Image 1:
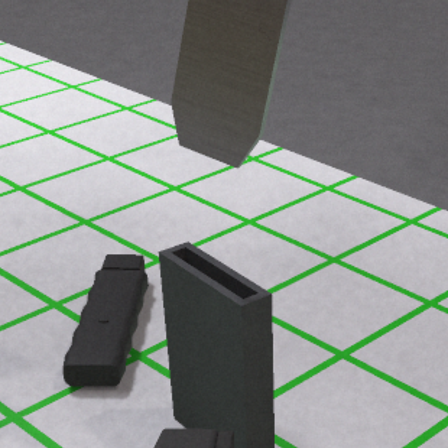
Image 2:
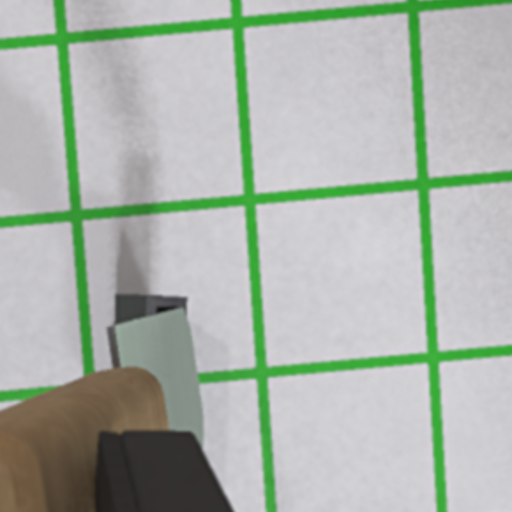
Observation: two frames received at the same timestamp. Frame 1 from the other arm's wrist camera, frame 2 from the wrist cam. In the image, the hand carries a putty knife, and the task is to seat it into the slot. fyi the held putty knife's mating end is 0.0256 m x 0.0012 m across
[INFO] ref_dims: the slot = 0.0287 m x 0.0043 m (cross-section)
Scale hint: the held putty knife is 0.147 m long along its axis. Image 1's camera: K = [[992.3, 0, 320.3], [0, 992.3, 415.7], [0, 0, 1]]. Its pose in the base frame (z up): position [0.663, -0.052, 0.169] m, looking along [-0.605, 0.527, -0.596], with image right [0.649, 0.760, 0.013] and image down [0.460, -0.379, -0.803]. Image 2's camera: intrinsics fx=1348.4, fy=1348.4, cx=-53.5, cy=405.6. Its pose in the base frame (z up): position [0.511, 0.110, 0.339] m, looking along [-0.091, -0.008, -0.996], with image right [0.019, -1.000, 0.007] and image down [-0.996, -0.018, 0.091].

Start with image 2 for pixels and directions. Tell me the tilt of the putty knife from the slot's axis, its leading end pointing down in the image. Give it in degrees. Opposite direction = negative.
-1

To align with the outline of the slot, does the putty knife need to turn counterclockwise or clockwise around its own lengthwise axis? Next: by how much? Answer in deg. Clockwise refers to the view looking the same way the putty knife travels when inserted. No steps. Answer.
10 deg clockwise

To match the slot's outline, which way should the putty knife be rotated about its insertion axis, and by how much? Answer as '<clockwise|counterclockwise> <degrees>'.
clockwise 10

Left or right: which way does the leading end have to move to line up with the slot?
Left

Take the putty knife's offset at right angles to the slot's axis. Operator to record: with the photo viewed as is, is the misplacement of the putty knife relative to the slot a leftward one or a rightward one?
Rightward

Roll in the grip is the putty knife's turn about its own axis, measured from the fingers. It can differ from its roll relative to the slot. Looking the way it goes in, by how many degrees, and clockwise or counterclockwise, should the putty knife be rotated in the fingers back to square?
It should be rotated 11° clockwise back to square.

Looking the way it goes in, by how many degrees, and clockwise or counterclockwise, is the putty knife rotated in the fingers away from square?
It's rotated 11° counterclockwise away from square.

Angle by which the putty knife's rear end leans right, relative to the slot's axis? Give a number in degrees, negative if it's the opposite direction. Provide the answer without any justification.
-18

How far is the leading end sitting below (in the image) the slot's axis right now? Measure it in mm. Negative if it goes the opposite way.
-2.2
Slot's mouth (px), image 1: (213, 272)
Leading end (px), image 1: (208, 156)
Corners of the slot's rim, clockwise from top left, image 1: (170, 252), (185, 247), (258, 293), (243, 299)
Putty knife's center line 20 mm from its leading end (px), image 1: (226, 59)
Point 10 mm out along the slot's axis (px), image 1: (211, 232)
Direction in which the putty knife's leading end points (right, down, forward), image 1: [-0.23, 0.89, 0.39]
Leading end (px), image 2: (196, 374)
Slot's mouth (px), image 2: (164, 375)
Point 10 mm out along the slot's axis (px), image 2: (172, 379)
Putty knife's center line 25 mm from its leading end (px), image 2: (177, 386)
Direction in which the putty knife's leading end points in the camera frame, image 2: [0.30, -0.11, 0.95]
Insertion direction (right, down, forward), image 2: [-0.01, -0.09, 1.00]
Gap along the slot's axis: 28.8 mm
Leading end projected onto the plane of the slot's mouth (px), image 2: (169, 365)
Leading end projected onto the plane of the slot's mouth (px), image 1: (215, 277)

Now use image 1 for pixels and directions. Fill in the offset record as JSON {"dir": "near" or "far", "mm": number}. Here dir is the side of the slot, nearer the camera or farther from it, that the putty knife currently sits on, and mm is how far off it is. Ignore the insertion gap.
{"dir": "near", "mm": 2.4}

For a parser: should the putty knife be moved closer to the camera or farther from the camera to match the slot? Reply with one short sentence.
It should be moved farther from the camera.
